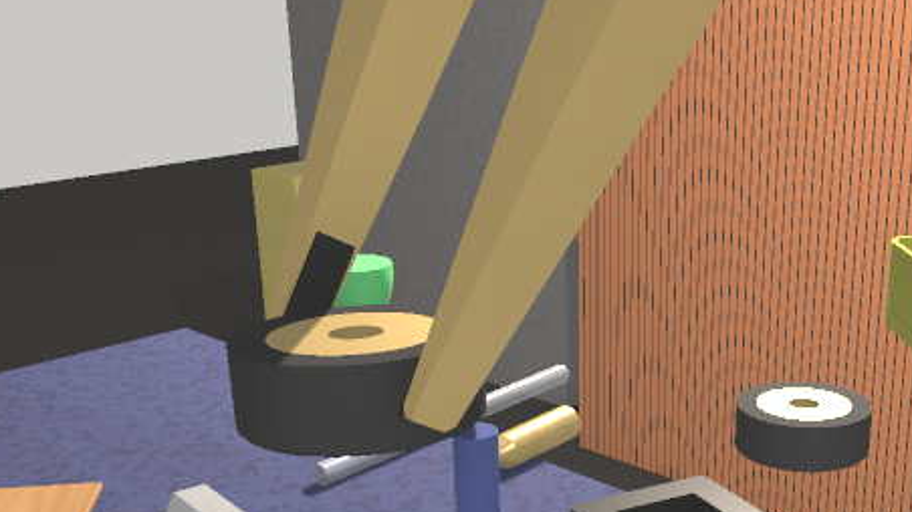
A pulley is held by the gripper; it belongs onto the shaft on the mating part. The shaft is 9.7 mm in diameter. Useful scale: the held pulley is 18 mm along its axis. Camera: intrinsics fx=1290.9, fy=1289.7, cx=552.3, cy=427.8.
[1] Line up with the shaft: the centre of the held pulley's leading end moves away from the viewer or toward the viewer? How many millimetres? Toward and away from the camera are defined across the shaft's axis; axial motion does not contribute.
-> 5 mm toward

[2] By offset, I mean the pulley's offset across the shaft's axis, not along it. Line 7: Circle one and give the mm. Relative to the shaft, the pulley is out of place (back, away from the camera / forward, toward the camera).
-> Back, away from the camera, 5 mm

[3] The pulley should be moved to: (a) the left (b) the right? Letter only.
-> b

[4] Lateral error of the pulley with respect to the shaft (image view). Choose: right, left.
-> Left

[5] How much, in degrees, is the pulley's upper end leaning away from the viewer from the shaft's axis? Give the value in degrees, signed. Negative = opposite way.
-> 3

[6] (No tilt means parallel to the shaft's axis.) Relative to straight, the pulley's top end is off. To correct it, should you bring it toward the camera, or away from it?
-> toward

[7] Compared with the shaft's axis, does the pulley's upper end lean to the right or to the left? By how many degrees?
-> 1 degree left
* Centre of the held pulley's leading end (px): (363, 417)
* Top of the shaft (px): (475, 430)
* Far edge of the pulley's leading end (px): (365, 383)
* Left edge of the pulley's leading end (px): (237, 425)
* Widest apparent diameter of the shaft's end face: 46 px
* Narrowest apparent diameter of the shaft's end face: 17 px
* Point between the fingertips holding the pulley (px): (349, 386)
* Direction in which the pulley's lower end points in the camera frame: [0.04, 0.95, 0.31]
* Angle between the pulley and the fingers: 29 degrees
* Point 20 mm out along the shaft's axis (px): (471, 338)
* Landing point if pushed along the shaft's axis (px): (363, 428)
